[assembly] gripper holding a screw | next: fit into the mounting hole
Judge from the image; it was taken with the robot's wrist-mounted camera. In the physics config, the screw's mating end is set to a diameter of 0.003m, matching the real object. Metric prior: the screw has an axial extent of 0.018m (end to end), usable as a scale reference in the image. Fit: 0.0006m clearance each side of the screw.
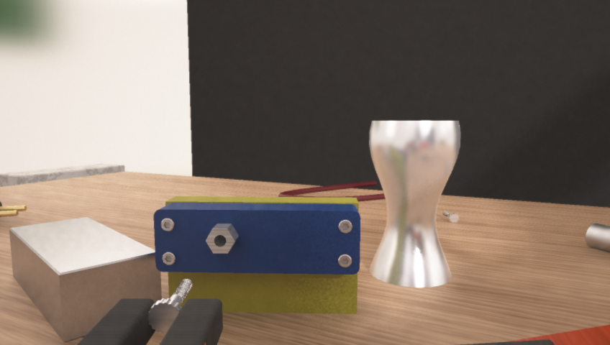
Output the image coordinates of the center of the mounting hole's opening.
[220, 240]
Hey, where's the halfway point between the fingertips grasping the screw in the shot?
[171, 315]
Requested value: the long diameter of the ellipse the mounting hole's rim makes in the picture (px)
12
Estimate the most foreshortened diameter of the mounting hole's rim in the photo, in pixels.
12
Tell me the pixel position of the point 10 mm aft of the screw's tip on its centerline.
[175, 301]
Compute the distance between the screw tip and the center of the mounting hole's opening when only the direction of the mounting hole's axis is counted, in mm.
39.7
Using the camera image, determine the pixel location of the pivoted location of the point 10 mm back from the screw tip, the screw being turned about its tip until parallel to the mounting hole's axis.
[173, 300]
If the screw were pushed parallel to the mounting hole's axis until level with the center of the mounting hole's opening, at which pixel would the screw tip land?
[222, 241]
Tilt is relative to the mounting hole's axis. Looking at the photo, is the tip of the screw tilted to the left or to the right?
To the left.
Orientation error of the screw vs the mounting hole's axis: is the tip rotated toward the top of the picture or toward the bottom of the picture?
Up
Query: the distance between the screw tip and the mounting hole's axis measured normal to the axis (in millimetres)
0.9
